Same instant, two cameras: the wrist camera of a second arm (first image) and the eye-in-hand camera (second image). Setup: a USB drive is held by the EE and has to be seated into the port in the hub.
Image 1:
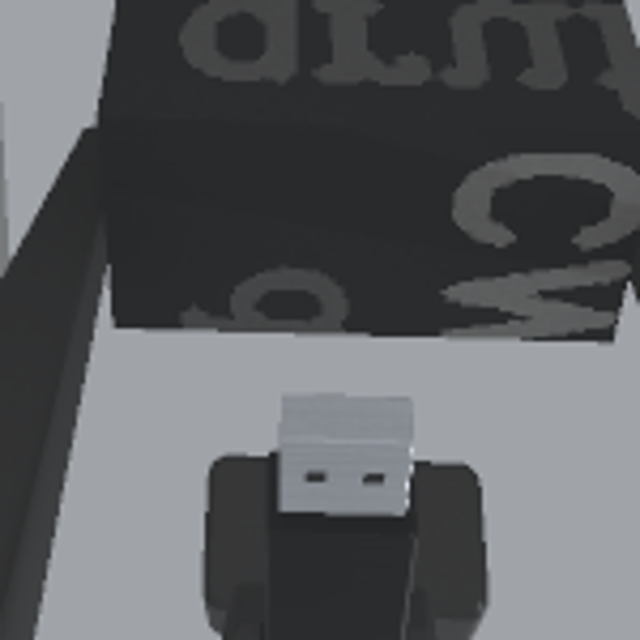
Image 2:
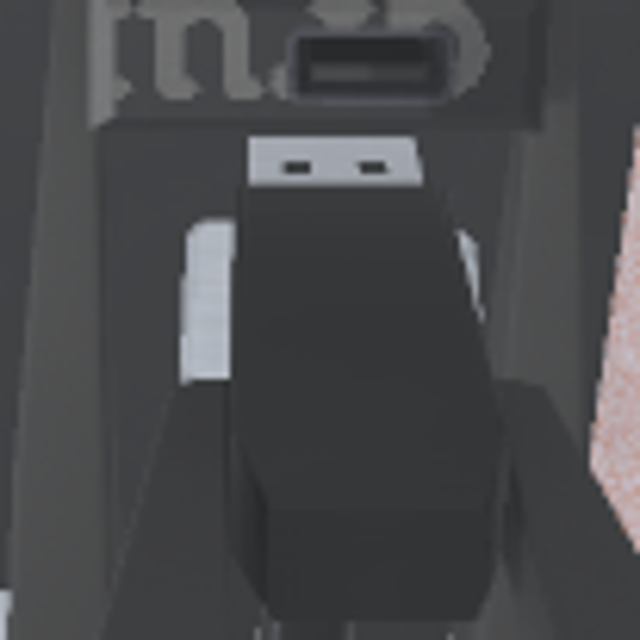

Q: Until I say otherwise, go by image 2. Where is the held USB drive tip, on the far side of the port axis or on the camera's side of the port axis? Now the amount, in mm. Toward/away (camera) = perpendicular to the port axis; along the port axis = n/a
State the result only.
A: Camera's side, 1 mm

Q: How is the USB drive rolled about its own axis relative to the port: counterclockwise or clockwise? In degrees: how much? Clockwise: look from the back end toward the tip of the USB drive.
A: 0°

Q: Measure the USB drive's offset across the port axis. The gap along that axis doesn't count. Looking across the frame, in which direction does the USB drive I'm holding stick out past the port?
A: To the left.

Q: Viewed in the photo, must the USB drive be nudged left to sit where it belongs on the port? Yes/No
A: No

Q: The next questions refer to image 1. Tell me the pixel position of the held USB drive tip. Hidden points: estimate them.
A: (347, 417)

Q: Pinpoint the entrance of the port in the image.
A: (305, 276)

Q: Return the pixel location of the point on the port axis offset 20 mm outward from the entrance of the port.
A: (299, 418)

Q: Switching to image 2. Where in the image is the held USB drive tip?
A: (330, 163)

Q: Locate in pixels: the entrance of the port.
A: (370, 66)

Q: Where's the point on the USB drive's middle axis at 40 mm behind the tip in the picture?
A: (366, 482)

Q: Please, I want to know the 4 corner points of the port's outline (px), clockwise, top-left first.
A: (295, 36), (447, 37), (445, 96), (294, 95)

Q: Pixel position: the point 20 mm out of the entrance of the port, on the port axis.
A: (389, 167)

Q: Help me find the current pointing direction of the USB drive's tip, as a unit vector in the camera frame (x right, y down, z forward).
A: [-0.01, -0.24, 0.97]

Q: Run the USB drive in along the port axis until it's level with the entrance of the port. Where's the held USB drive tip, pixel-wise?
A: (318, 59)

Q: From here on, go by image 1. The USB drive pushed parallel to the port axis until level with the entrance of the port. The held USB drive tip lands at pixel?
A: (358, 271)

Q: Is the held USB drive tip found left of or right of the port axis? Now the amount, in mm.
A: Right, 4 mm

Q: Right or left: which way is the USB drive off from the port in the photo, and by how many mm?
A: Right, 4 mm
